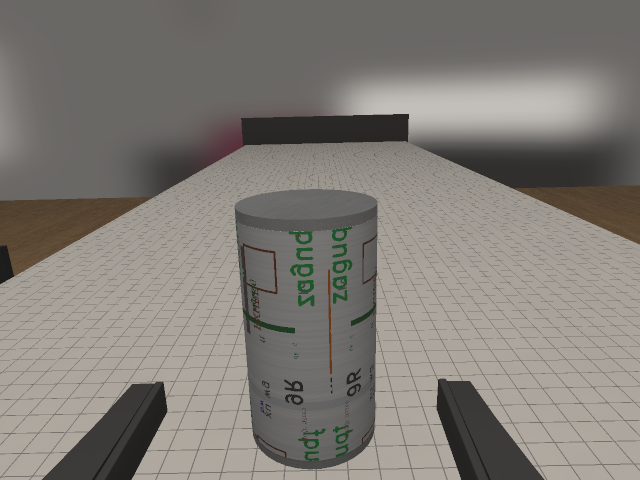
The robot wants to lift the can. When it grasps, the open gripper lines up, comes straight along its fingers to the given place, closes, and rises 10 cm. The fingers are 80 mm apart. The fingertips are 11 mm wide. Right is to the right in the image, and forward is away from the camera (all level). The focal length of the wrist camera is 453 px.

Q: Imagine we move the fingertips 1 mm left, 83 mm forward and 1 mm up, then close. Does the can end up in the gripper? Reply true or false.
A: true

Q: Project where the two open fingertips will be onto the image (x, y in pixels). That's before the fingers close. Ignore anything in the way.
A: [220, 284] and [390, 282]

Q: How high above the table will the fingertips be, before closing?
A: 85 mm

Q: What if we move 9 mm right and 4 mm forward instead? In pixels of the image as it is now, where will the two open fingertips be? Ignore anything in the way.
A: [198, 387] and [462, 384]

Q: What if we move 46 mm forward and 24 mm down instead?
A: [209, 377] and [405, 376]

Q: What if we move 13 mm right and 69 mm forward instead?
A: [246, 299] and [428, 296]
